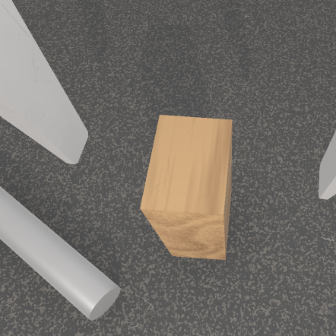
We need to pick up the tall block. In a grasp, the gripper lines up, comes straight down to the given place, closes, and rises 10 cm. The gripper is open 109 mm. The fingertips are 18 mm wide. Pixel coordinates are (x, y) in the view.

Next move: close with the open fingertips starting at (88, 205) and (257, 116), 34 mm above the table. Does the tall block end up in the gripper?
No.
